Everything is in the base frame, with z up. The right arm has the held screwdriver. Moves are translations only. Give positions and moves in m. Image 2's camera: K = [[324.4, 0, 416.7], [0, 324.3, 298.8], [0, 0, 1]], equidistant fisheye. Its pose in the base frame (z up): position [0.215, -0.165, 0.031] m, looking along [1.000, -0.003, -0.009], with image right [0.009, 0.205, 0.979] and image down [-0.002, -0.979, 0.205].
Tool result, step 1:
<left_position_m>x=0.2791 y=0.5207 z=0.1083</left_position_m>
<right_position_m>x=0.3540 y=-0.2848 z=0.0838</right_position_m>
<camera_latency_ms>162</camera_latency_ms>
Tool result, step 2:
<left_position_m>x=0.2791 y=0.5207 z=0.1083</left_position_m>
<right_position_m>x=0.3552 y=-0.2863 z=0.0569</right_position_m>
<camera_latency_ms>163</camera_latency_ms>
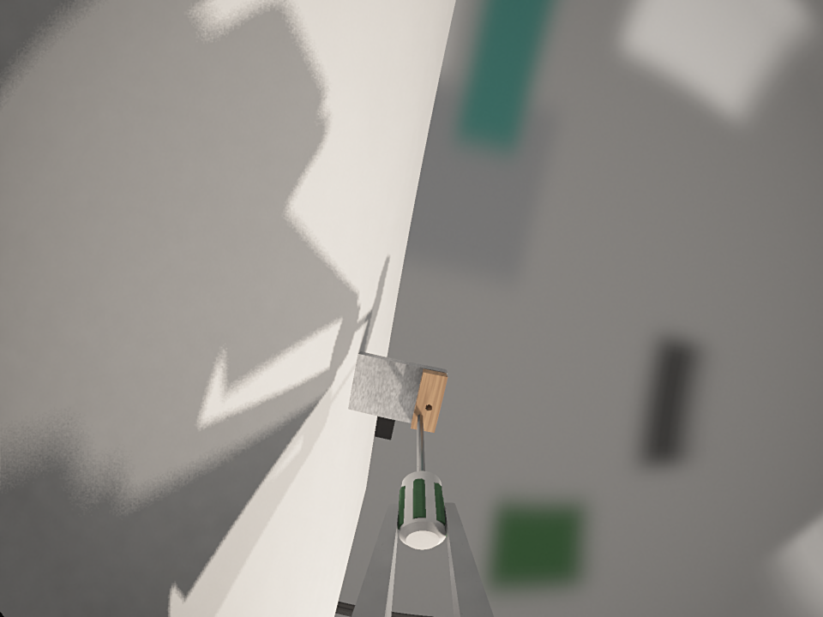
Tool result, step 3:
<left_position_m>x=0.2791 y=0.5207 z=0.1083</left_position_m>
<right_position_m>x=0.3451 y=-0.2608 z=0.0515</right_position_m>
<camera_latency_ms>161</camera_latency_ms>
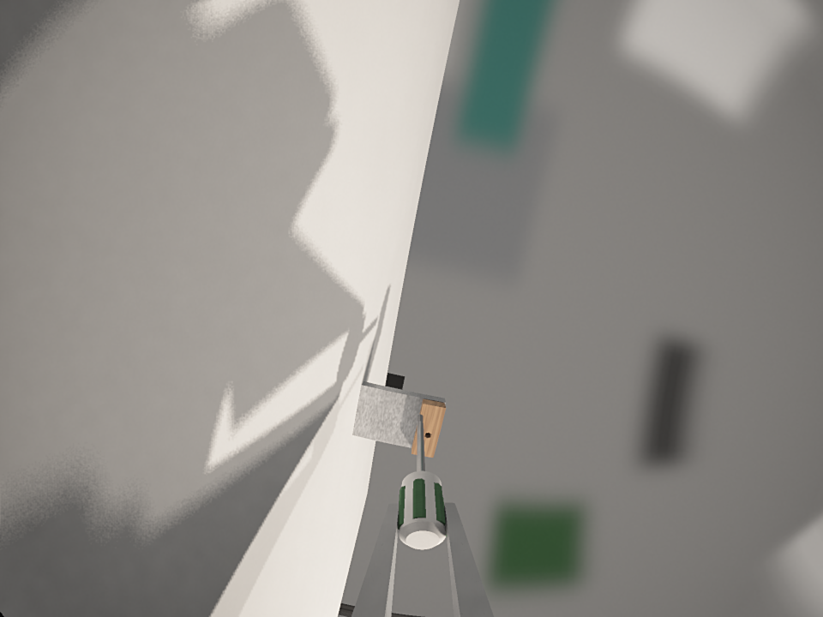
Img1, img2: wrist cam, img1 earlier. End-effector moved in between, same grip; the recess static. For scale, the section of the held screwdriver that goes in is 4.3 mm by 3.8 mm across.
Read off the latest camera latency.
161 ms

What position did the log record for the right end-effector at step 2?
x=0.3552 y=-0.2863 z=0.0569

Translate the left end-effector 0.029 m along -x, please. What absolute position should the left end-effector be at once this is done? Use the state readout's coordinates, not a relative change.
x=0.2501 y=0.5207 z=0.1083
